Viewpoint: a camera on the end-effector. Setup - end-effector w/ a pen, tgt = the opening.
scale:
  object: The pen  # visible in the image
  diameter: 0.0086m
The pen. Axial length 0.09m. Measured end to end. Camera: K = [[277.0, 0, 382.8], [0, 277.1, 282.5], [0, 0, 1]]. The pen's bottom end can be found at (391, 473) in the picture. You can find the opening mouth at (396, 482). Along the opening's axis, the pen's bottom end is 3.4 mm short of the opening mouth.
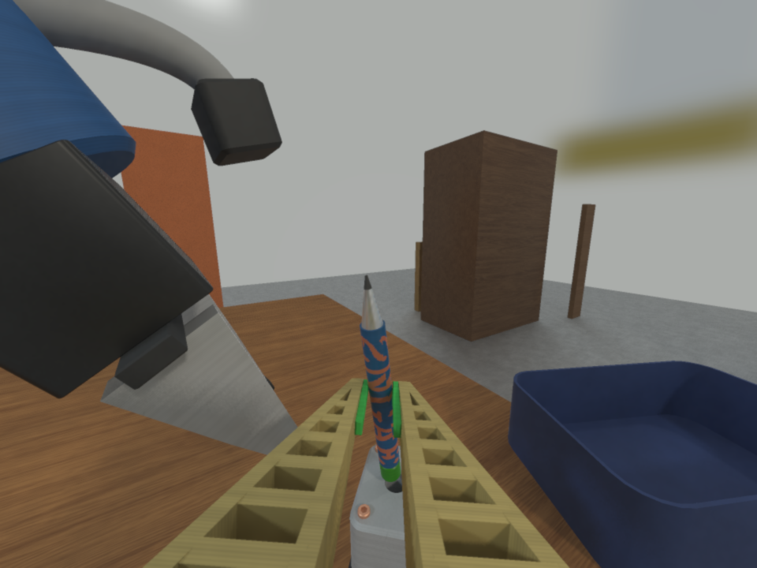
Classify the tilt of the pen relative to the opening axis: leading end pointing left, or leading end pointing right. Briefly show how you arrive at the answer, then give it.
Leading end at (391, 473)
50 mm back along its center line: (379, 379)
If it were straight, that would be at (391, 365)
The difference has a component of 11.2 px left
At about 2.64 px/mm, that's 11.2 / 2.64 = 4.2 mm
Its back end leans asin(4.2 / 50) = 5° that way, so its leading end points right
So: right
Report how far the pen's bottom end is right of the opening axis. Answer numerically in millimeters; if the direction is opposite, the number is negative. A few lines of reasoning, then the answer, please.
Leading end at (391, 473), opening at (396, 482)
Gap along the axis ≈ 3.4 mm
Pushed straight in, it lands at (391, 479)
Its miss has a component of 5.0 px left
Scale that way ≈ 2.34 px/mm
Offset = 5.0 / 2.34 = 2.1 mm
So: -2.1
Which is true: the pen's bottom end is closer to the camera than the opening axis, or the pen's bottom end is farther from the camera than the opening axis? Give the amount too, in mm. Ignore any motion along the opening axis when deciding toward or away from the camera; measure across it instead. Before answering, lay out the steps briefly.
Leading end at (391, 473), opening at (396, 482)
Gap along the axis ≈ 3.4 mm
Pushed straight in, it lands at (391, 479)
Its miss has a component of 2.2 px farther from the camera
Scale that way ≈ 2.09 px/mm
Offset = 2.2 / 2.09 = 1.1 mm
So: 1.1 mm farther
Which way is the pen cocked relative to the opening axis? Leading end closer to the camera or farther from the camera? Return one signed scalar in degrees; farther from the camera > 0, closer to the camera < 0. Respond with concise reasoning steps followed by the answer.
If it were straight, the pen would be seen about 44° from end-on
It's seen about 35° from end-on
Its back end leans 44 - 35 = 9° closer to the camera, so its leading end points farther from the camera
So: 9
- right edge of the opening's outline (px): (407, 482)
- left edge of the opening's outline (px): (384, 481)
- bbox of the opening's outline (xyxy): [384, 472, 407, 493]
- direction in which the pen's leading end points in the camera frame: [0.10, 0.93, 0.36]
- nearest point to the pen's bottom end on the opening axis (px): (396, 475)
